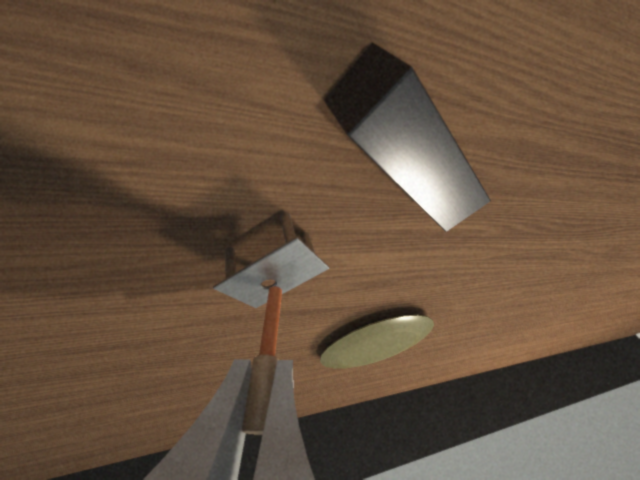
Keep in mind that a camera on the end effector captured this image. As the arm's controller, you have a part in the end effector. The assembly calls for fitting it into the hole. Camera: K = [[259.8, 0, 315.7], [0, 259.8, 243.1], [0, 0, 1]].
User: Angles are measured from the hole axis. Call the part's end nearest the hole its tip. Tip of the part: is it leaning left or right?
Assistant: Right.

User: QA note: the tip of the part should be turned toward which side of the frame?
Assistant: Left

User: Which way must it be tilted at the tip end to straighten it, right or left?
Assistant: left

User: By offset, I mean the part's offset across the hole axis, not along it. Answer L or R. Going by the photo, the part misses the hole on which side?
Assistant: R

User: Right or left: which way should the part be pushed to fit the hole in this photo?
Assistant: It should be pushed to the left.

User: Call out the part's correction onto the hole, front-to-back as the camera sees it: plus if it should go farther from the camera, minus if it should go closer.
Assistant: -1.4 mm

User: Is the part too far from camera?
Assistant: Yes
